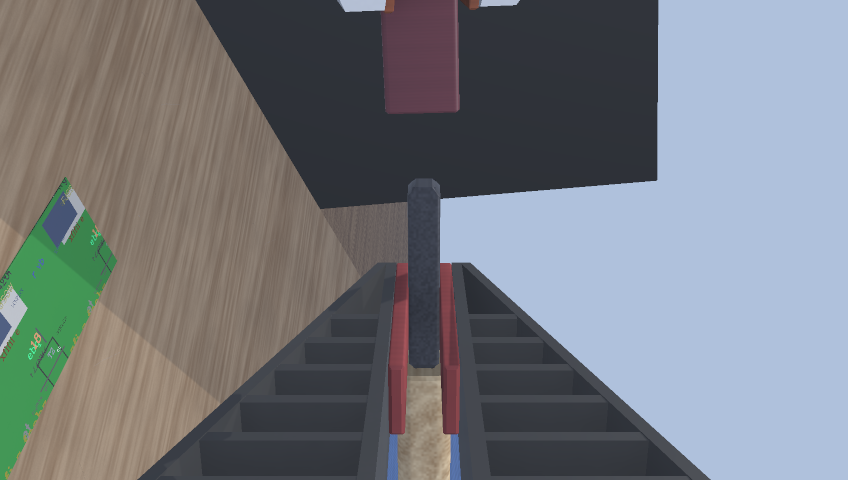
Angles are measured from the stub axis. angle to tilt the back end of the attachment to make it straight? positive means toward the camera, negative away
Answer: -2°
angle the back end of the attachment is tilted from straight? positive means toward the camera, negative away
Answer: +2°
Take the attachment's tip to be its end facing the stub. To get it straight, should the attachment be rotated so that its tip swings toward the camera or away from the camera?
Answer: Toward the camera
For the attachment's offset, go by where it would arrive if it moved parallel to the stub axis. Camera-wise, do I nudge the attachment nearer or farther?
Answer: farther
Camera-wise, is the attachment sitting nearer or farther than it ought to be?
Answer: nearer
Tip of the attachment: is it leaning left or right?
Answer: Right.
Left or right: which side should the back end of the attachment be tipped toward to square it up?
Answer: Right
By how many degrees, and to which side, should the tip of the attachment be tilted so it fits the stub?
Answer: 2° to the left
